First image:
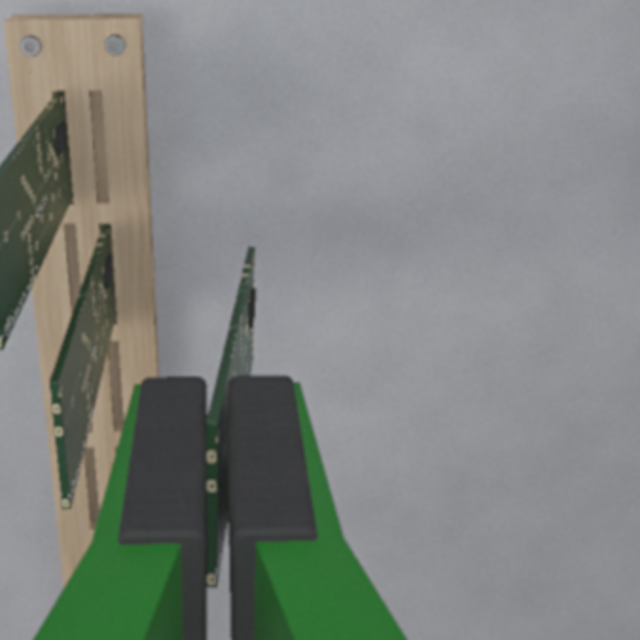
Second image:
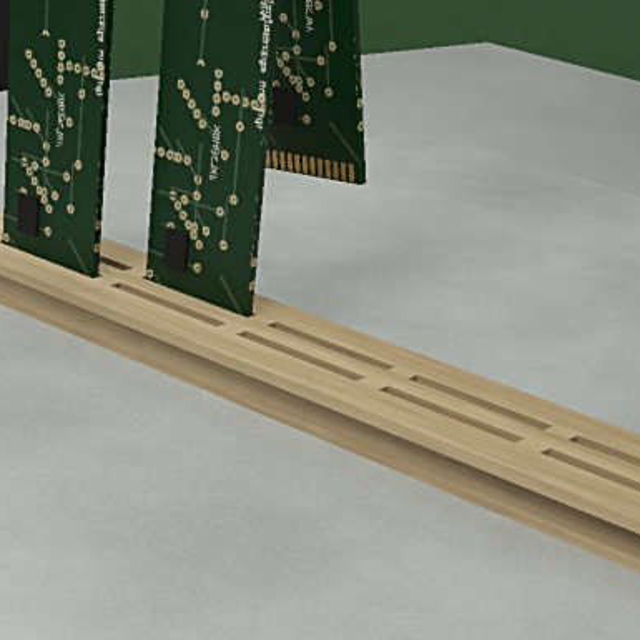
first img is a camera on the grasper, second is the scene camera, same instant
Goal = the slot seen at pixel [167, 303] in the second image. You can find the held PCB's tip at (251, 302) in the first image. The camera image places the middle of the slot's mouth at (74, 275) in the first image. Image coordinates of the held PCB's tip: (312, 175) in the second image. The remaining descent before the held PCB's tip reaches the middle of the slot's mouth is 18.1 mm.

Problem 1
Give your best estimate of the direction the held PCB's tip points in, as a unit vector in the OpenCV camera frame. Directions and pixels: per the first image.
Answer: [0.09, -0.23, 0.97]
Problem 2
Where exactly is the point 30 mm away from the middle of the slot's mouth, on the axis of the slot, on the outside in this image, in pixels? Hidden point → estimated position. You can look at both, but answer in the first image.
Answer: (48, 345)
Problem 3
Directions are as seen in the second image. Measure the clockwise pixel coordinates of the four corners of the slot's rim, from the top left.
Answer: (109, 285), (120, 282), (227, 323), (216, 326)
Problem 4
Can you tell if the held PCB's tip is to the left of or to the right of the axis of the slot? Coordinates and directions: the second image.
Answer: right
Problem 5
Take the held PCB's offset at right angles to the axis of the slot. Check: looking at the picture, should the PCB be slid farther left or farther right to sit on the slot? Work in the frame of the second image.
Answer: Farther left
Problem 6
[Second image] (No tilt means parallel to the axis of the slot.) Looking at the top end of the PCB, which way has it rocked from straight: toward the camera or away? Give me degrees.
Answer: Toward the camera, 2°
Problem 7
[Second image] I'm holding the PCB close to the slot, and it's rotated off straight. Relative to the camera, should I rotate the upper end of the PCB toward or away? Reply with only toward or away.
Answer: away
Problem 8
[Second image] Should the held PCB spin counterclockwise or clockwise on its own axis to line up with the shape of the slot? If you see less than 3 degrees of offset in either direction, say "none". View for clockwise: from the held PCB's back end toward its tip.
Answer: none
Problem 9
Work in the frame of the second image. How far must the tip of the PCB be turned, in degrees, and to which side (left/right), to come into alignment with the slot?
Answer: 9 degrees, left
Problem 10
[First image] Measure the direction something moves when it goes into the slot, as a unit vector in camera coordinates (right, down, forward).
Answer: [-0.03, -0.33, 0.94]
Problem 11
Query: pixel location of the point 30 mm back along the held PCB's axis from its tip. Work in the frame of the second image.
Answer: (304, 25)
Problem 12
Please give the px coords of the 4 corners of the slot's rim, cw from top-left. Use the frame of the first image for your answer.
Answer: (63, 223), (75, 223), (84, 325), (72, 325)
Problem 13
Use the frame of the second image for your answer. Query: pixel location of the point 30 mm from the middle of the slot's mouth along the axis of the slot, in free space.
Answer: (178, 146)
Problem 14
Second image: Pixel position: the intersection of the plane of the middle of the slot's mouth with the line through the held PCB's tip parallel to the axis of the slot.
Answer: (303, 261)
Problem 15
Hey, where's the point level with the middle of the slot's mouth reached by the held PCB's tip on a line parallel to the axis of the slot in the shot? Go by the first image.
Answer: (247, 264)
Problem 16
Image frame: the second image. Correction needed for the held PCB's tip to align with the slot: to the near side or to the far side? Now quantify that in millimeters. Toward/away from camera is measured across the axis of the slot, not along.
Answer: near side, 33.8 mm
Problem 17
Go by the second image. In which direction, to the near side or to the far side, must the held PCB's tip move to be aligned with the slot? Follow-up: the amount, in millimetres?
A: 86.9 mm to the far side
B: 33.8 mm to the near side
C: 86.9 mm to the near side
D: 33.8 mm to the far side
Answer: B
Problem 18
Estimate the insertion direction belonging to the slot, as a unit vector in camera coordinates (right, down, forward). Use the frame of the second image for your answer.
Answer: [-0.08, 0.92, 0.37]
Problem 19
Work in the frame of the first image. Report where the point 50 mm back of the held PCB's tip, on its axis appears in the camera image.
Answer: (225, 435)
